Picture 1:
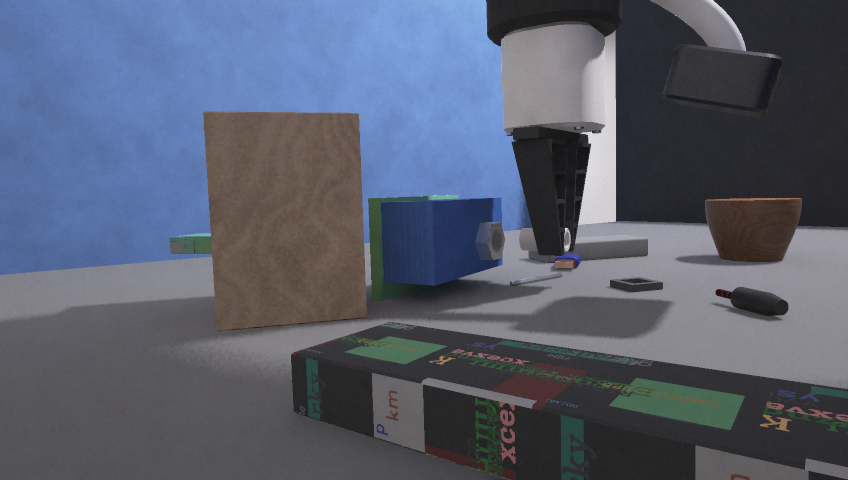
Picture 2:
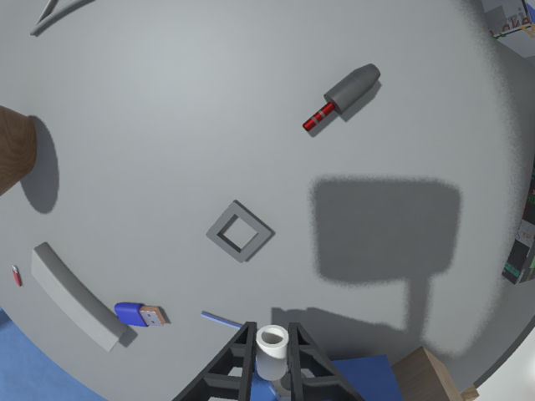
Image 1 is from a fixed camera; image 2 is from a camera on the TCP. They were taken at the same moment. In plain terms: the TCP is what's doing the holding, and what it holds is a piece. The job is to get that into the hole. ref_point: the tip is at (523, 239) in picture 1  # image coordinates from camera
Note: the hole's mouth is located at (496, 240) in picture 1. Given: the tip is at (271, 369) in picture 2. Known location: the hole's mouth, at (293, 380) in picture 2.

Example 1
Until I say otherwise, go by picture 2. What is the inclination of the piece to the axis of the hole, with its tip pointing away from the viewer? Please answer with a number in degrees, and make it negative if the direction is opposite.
0
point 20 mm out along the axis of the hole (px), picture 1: (530, 241)
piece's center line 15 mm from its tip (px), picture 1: (548, 239)
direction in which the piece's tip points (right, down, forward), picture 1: [-0.85, -0.02, 0.53]
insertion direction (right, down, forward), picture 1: [-0.85, -0.02, 0.53]
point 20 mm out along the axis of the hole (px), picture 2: (297, 359)
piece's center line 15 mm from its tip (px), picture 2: (272, 351)
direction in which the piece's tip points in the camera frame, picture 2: [0.00, 0.96, 0.27]
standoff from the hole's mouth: 11.7 mm
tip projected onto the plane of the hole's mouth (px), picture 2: (271, 380)
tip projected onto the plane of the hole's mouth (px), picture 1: (504, 238)
